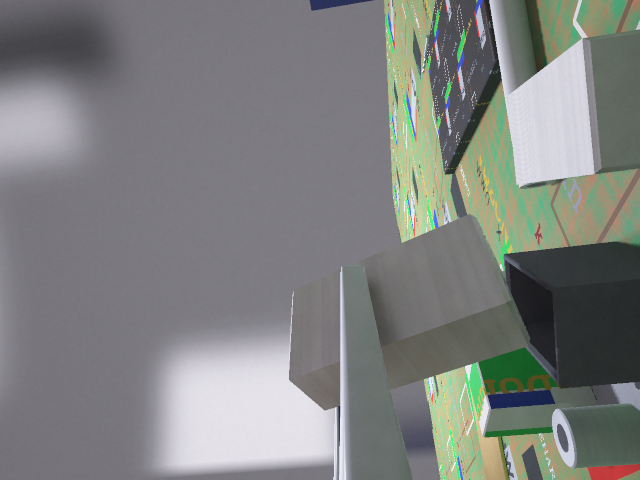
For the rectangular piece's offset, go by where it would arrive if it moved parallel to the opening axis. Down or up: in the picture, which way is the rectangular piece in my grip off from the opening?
up
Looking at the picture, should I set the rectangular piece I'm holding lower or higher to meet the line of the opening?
lower
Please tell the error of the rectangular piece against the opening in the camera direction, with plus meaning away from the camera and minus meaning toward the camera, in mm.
-11 mm
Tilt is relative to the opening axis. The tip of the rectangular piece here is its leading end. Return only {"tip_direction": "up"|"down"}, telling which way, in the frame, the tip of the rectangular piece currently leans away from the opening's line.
{"tip_direction": "up"}
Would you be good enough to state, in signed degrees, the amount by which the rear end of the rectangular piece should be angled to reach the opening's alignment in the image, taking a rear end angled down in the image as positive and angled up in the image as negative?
-14°
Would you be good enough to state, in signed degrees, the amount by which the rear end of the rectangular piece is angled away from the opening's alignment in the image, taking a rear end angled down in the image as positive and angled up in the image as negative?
+14°
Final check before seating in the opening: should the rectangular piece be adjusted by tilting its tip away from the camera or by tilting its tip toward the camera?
It should be adjusted by tilting its tip 17° away from the camera.
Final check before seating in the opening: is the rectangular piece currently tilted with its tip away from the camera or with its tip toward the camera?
It is tilted with its tip 17° toward the camera.
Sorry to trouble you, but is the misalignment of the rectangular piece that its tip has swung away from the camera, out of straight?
No
